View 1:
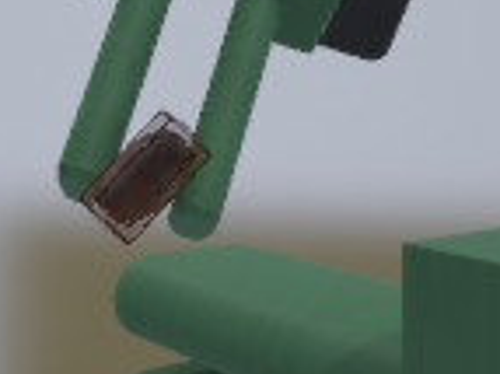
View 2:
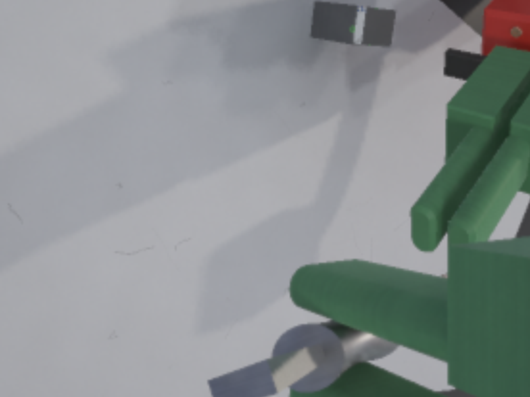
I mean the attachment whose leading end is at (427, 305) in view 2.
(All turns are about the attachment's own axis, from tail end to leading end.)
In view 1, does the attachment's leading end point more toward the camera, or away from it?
toward

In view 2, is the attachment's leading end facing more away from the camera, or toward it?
away

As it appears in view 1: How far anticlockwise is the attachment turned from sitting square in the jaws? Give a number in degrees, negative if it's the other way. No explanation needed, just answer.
-26
